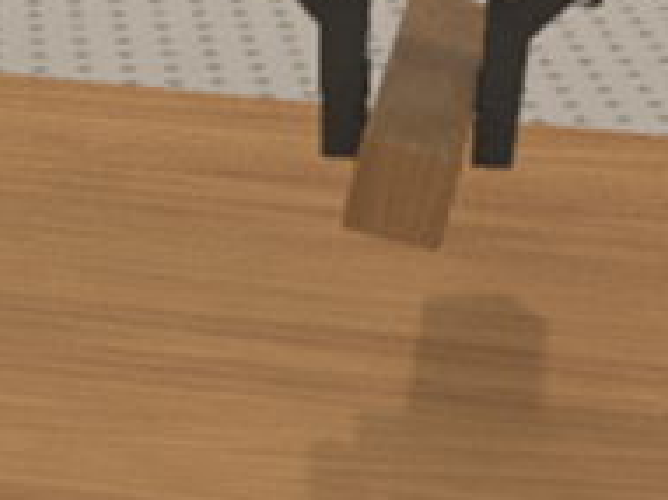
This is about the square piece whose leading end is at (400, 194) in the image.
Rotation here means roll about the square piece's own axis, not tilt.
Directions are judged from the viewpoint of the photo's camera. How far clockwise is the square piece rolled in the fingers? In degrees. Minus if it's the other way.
11

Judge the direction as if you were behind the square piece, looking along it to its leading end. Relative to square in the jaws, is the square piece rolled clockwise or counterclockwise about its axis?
counterclockwise

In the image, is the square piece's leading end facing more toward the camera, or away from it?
toward

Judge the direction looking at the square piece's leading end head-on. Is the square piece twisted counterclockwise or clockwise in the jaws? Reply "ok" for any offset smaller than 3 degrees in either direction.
clockwise

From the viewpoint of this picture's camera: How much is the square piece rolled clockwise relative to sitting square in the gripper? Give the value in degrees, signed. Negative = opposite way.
11
